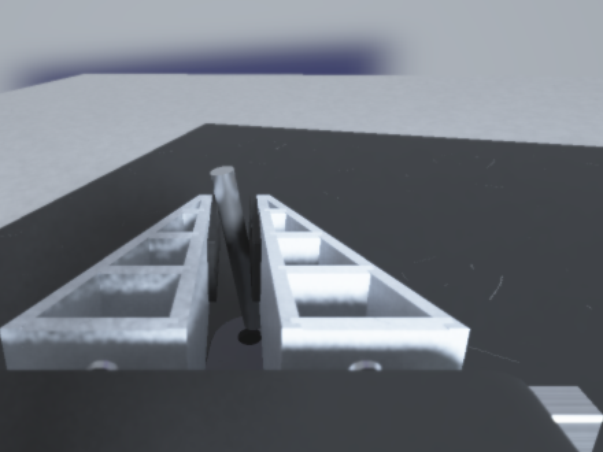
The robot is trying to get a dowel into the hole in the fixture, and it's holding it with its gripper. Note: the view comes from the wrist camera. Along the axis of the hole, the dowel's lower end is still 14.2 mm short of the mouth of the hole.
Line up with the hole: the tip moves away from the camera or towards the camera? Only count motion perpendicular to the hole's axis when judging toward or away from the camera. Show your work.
Tip at (254, 322), hole at (250, 336)
Gap along the axis ≈ 14.2 mm
Pushed straight in, it lands at (256, 358)
Its miss has a component of 22.6 px towards the camera
Scale that way ≈ 2.09 px/mm
Offset = 22.6 / 2.09 = 10.8 mm
Answer: Away
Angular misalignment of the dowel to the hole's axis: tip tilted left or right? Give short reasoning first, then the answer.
Tip at (254, 322)
50 mm back along its center line: (223, 178)
If it were straight, that would be at (244, 176)
The difference has a component of 21.2 px left
At about 3.53 px/mm, that's 21.2 / 3.53 = 6.0 mm
Its top leans asin(6.0 / 50) = 7° that way, so its tip points right
Answer: Right
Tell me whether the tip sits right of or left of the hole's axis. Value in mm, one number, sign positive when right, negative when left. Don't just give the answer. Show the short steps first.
Tip at (254, 322), hole at (250, 336)
Gap along the axis ≈ 14.2 mm
Pushed straight in, it lands at (256, 358)
Its miss has a component of 5.3 px right
Scale that way ≈ 2.95 px/mm
Offset = 5.3 / 2.95 = 1.8 mm
Answer: 1.8
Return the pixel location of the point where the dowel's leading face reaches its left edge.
(243, 324)
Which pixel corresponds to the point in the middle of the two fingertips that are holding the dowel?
(234, 221)
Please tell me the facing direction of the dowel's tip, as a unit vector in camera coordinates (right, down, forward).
[0.19, 0.93, 0.32]
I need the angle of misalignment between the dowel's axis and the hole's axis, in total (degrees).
7
